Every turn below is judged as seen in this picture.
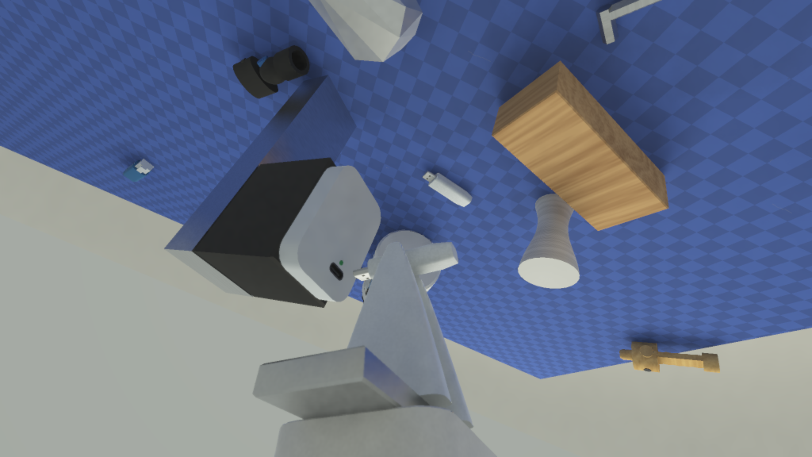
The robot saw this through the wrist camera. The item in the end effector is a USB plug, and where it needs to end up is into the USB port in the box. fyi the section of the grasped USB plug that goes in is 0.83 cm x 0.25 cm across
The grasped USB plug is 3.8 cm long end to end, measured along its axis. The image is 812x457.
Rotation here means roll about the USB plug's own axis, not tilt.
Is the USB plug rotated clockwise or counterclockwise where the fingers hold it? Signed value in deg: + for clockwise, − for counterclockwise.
-16
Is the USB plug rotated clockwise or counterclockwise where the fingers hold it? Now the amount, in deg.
counterclockwise, 16°
